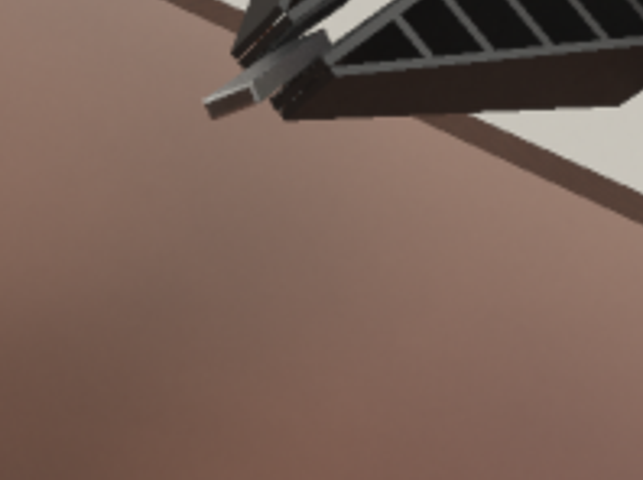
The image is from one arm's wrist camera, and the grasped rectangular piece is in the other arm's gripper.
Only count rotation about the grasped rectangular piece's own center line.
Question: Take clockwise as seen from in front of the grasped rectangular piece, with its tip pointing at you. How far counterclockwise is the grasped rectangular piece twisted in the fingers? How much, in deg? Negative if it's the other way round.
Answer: -18
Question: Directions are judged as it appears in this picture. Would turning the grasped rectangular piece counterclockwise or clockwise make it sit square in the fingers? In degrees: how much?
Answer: counterclockwise, 18°
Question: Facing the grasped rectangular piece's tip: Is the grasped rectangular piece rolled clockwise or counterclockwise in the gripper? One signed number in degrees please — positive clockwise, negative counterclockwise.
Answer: 18
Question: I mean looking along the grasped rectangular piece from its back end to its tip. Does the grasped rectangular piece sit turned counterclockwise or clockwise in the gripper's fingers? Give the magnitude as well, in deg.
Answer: counterclockwise, 18°
